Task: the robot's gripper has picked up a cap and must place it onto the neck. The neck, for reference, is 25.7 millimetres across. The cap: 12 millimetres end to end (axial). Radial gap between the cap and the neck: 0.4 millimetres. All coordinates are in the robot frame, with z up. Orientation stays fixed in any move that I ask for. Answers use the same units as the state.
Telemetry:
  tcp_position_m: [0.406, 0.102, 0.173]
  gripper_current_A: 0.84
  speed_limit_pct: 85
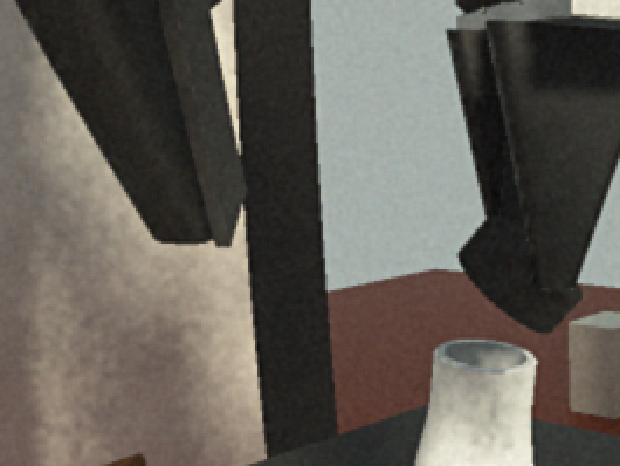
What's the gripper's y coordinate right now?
0.102

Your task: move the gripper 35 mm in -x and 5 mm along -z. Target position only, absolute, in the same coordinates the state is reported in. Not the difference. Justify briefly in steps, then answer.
Now at [0.406, 0.102, 0.173]
Move by [-0.035, 0.000, -0.005]
x: 0.406 - 0.035 = 0.371
y: 0.102 + 0.000 = 0.102
z: 0.173 - 0.005 = 0.168
Answer: [0.371, 0.102, 0.168]
